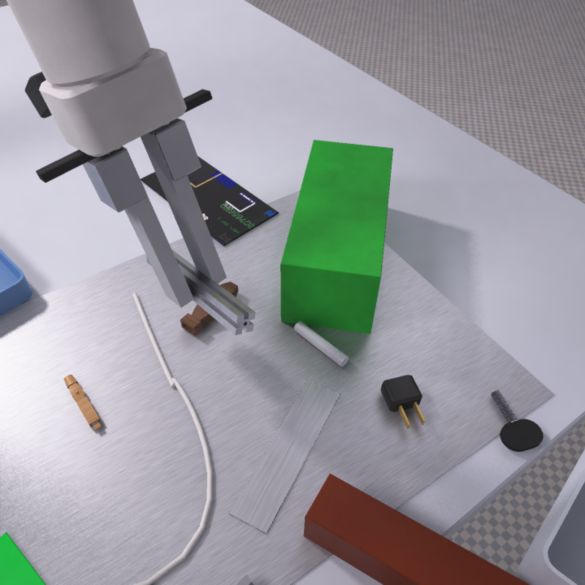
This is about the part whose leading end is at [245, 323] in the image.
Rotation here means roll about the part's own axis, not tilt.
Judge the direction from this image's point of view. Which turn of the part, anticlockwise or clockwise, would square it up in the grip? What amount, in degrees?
26 deg anticlockwise

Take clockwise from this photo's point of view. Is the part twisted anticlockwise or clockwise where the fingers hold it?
Clockwise
